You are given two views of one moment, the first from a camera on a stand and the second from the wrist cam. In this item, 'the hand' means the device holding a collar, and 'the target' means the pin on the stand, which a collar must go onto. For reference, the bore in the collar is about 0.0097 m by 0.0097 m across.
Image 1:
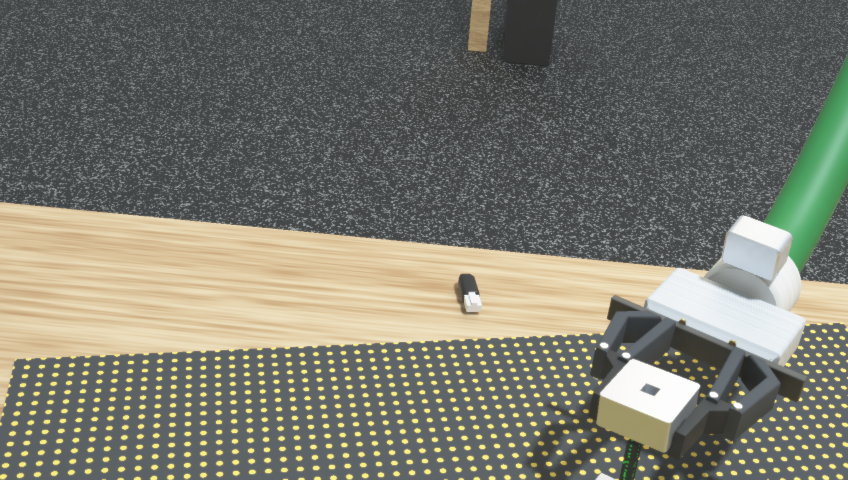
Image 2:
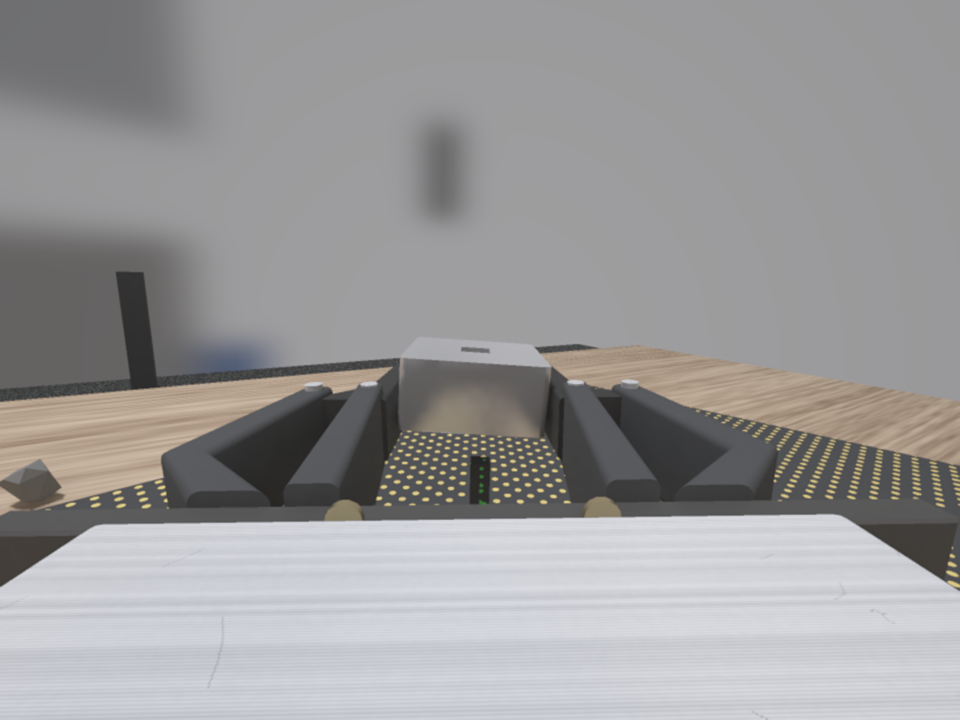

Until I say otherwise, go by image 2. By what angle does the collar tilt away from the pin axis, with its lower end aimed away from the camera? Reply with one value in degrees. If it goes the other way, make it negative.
0
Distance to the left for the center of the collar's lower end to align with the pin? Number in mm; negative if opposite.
-3
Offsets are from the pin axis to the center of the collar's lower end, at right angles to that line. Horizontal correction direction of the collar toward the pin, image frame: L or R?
R
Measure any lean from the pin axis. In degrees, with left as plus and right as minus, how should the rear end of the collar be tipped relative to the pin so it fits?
+3°
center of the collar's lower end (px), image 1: (645, 419)
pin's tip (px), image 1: (634, 441)
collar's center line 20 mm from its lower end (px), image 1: (650, 391)
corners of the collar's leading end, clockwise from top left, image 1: (627, 387), (695, 414), (665, 453), (595, 424)
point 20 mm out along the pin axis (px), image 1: (640, 414)
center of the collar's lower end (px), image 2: (471, 411)
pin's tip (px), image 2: (480, 460)
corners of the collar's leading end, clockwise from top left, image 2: (415, 391), (526, 398), (545, 439), (396, 430)
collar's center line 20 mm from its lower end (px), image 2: (475, 354)
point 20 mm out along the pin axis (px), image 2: (481, 406)
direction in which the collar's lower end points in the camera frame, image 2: [-0.07, 0.98, 0.19]
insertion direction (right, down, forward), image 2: [-0.03, 0.98, 0.19]
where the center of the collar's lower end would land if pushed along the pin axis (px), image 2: (470, 460)
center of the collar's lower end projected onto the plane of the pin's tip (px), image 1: (640, 443)
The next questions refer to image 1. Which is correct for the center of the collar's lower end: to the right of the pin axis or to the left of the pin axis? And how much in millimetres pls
right, 3 mm
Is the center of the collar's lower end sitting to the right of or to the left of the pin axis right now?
right
